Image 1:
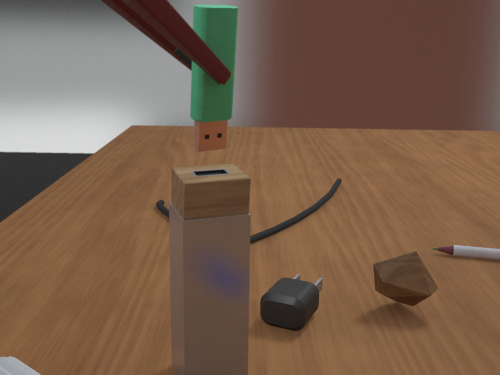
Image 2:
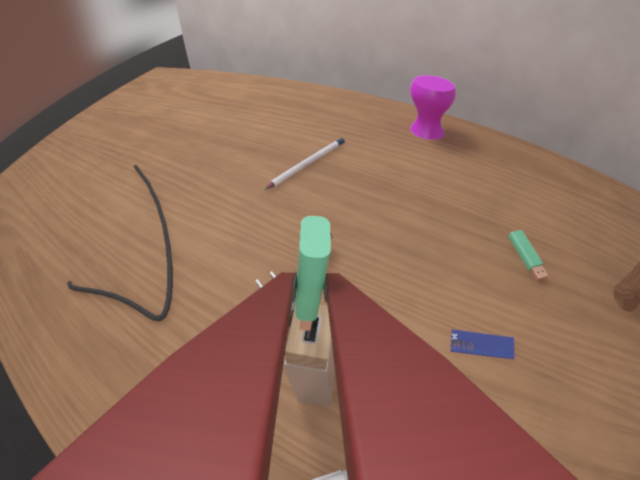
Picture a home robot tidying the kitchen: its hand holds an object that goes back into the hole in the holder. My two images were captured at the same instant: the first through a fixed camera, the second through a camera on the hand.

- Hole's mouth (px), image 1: (210, 172)
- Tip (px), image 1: (209, 148)
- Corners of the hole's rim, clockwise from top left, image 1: (193, 171), (223, 169), (228, 173), (196, 175)
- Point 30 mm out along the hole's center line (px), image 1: (213, 94)
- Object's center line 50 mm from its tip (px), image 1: (215, 13)
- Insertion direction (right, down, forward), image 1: [-0.06, 0.94, 0.34]
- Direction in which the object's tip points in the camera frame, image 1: [-0.07, 0.92, 0.37]
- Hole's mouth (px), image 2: (311, 328)
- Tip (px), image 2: (305, 317)
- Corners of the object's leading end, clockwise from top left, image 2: (300, 304), (310, 305), (310, 330), (299, 330)
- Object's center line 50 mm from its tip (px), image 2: (314, 240)
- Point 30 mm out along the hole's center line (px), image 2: (314, 293)
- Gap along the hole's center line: 9 mm
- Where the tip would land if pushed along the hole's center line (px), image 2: (304, 326)
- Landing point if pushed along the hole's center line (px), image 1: (209, 169)
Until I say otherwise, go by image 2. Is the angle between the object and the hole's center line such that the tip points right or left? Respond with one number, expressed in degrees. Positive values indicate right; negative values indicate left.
-2
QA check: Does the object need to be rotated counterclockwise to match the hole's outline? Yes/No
No
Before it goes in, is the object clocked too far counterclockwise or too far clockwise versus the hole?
counterclockwise
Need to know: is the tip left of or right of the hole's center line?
Left
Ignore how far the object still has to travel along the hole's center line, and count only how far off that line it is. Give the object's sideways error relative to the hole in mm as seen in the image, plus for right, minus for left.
-3 mm
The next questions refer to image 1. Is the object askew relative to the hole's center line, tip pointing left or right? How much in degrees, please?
0°
